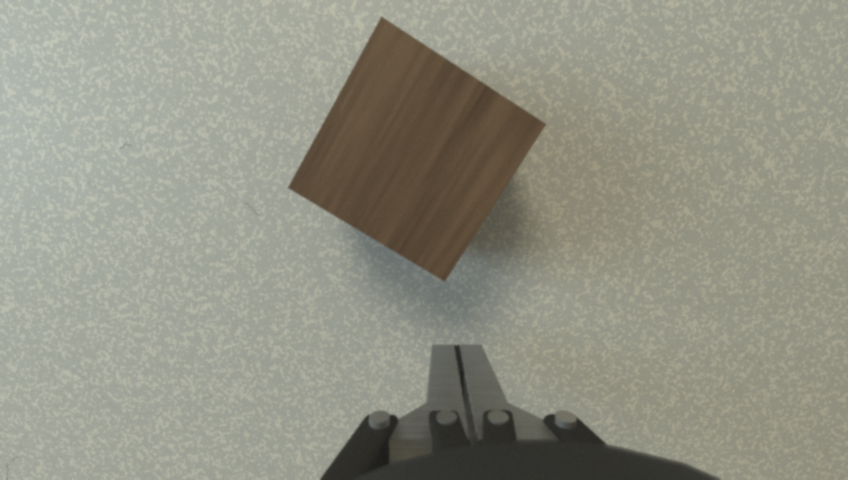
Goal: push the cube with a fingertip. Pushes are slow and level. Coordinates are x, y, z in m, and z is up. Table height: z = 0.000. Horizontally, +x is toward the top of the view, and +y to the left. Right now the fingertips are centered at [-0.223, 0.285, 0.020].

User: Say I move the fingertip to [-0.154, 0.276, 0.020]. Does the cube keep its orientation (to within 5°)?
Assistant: No.
